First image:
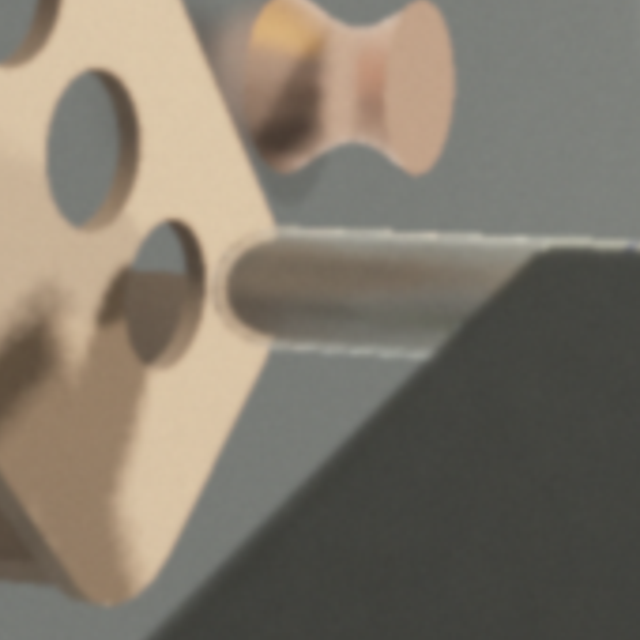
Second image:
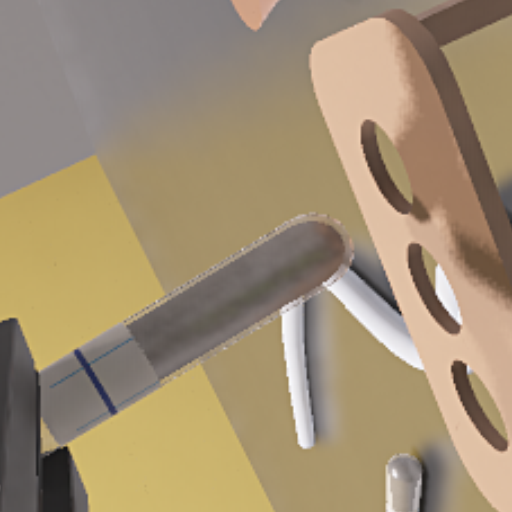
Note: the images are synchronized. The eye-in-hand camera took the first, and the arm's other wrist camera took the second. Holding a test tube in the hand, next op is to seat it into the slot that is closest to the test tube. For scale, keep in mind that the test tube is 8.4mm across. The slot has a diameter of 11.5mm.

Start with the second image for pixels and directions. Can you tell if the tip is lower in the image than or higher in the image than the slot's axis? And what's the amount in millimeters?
Lower, 4.7 mm
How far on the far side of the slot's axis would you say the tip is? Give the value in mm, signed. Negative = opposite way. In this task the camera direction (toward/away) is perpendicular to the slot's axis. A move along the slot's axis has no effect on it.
-1.8
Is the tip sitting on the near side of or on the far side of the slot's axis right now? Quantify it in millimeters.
Near side, 1.8 mm
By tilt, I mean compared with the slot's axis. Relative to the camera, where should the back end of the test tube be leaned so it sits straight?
Away from the camera
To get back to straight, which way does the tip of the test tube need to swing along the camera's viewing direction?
Toward the camera
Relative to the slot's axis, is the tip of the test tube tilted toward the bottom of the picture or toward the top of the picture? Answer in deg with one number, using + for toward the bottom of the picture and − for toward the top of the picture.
-8
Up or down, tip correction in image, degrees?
Down 8°
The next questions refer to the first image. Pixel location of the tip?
(225,284)
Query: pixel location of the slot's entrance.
(167,294)
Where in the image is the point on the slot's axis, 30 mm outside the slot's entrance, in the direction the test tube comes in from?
(552,316)
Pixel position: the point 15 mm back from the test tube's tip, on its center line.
(409,294)
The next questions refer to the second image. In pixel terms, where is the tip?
(344,231)
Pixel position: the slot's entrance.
(385,167)
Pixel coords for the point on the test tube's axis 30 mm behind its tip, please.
(110,372)
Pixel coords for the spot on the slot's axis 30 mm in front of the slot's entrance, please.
(134,277)
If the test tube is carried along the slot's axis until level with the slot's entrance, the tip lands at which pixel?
(408,204)
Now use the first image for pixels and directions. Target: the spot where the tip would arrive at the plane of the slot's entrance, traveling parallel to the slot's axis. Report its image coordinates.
(132,279)
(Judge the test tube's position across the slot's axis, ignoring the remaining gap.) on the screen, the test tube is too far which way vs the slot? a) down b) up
b
